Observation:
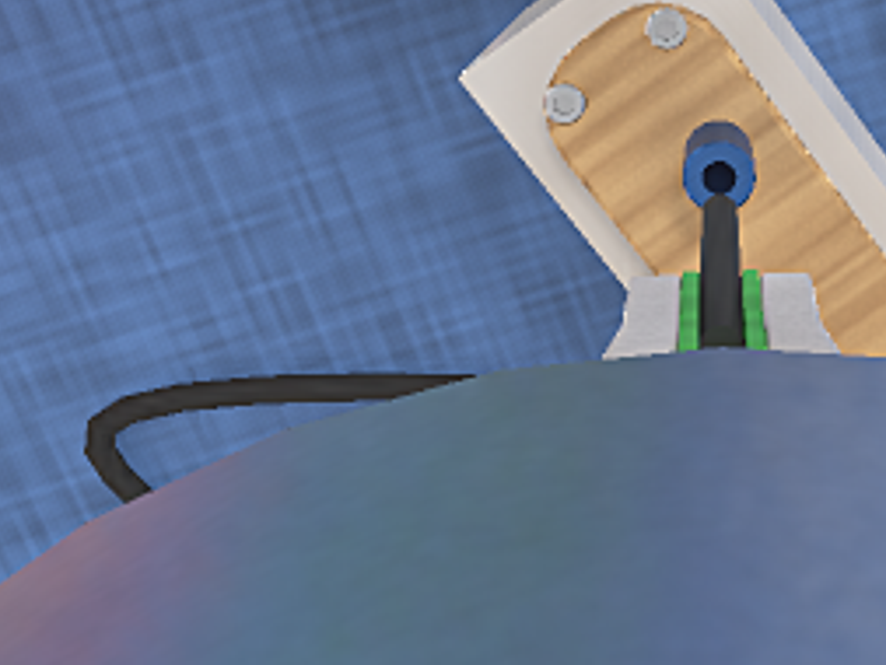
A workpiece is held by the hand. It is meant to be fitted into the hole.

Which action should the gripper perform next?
It's lined up and straight, so push it straight in.
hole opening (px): (719, 178)
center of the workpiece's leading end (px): (719, 211)
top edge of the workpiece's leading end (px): (719, 194)
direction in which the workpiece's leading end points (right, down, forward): [-0.08, -0.31, 0.95]
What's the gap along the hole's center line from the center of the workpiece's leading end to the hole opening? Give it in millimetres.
Hard to tell from nearly end-on: probably 6 to 29 mm. A side view would settle it.
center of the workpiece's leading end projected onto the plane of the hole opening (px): (719, 178)
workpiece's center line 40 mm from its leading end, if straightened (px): (721, 303)
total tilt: 2°
